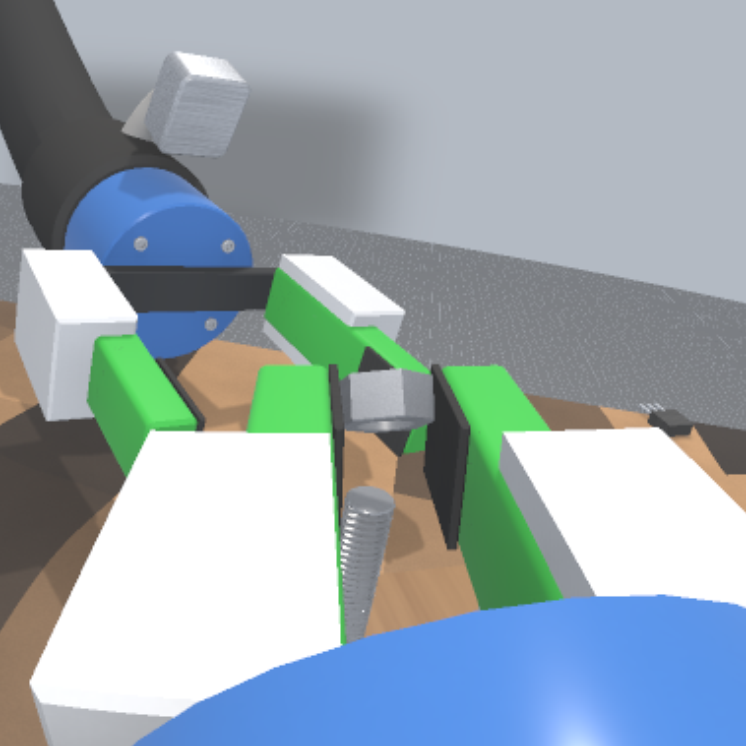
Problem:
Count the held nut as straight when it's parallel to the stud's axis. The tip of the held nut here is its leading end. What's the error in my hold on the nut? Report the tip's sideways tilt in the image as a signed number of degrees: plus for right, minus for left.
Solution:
14°
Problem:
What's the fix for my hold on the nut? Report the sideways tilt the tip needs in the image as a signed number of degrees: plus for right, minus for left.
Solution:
-14°
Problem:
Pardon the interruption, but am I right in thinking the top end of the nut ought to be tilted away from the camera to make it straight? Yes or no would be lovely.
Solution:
No
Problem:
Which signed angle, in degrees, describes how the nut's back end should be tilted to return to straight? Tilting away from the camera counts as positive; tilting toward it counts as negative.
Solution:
-36°
